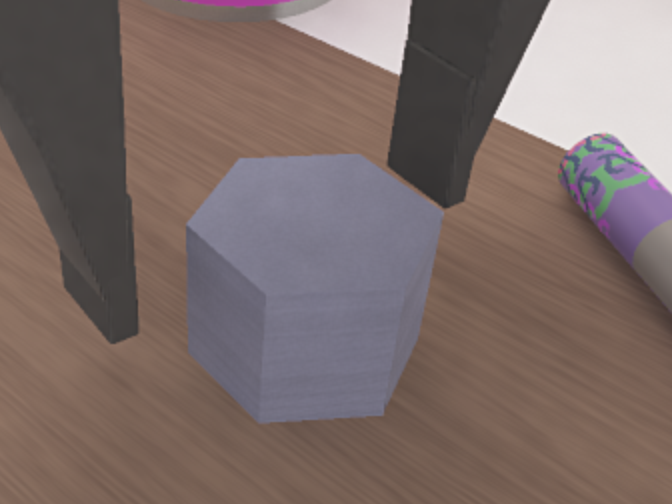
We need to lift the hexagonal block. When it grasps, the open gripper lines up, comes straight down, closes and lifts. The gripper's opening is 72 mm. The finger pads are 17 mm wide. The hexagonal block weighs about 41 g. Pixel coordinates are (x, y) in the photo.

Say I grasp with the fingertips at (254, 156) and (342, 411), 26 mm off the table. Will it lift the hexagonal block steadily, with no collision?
Yes
